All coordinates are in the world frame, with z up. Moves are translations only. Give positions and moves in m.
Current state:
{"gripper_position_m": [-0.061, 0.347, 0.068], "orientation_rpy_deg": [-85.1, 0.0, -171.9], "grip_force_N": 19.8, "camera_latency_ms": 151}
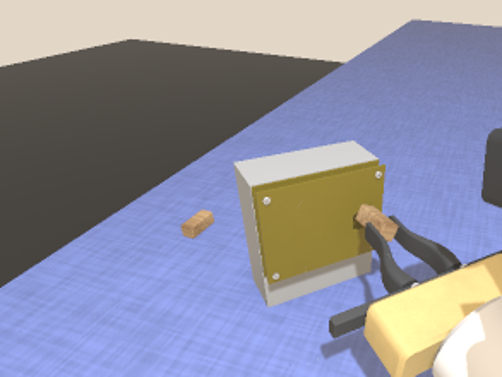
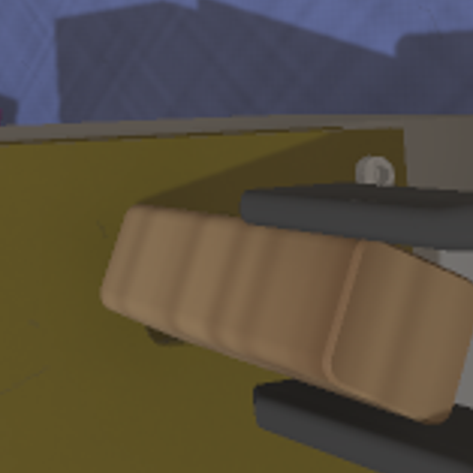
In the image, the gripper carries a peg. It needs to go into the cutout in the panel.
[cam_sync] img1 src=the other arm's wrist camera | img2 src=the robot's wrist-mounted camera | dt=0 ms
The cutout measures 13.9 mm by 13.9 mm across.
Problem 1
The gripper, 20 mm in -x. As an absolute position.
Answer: [-0.081, 0.347, 0.068]
